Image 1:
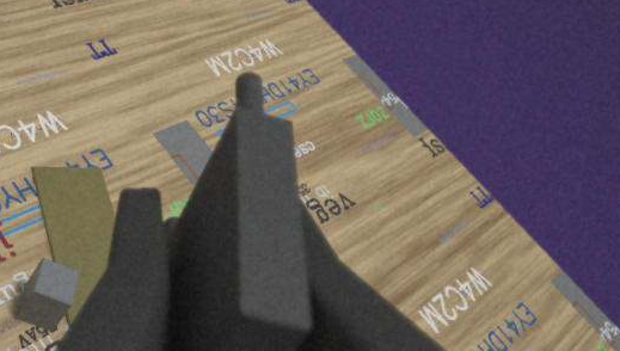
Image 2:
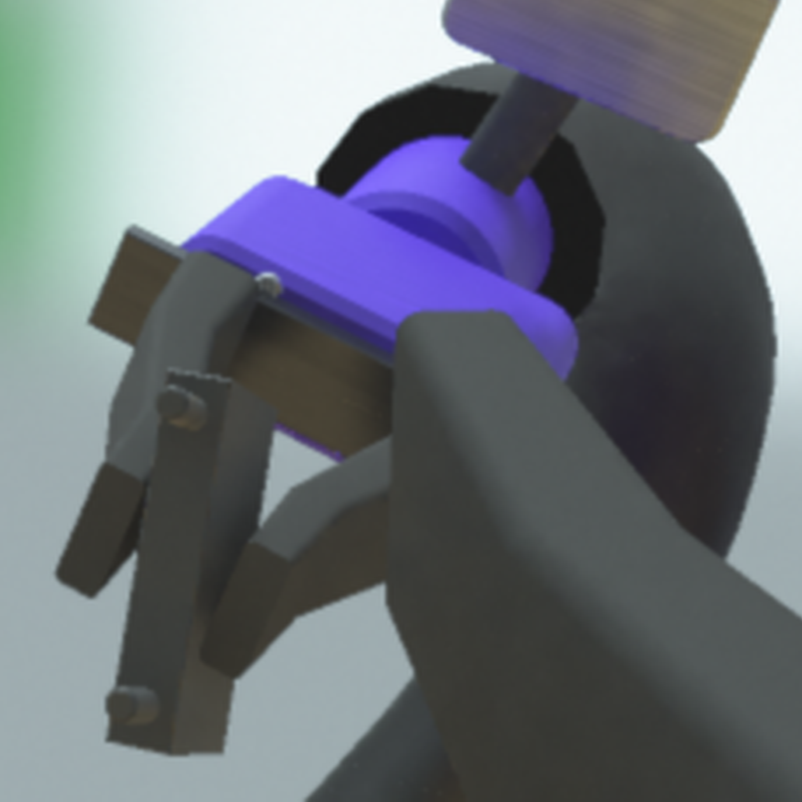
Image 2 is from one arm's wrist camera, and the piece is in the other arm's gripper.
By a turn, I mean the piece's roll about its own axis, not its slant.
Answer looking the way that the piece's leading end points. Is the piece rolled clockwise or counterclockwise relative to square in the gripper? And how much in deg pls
clockwise, 18 degrees
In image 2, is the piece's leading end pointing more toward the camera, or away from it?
toward
